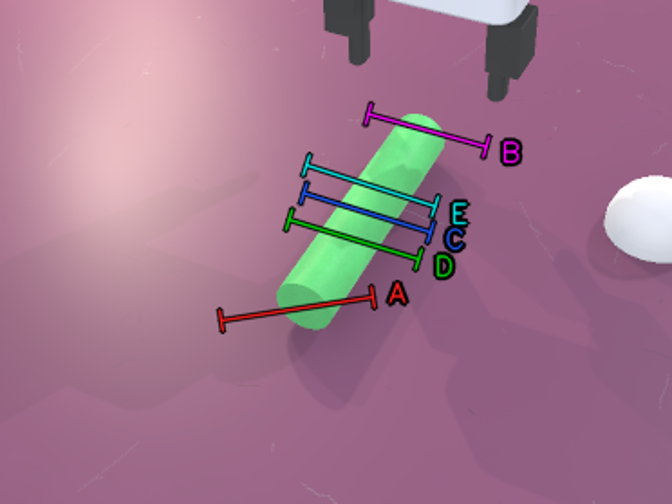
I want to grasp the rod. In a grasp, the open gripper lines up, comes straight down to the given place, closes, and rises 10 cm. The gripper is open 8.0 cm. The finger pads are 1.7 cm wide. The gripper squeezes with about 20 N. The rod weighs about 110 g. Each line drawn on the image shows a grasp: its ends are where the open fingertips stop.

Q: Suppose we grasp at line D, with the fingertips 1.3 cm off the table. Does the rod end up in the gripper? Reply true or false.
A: true
